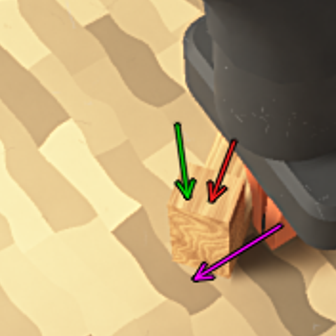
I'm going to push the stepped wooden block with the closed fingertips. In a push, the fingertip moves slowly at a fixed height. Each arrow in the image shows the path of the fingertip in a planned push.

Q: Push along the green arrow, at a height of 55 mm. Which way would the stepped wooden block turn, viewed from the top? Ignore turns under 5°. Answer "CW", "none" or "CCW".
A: CCW
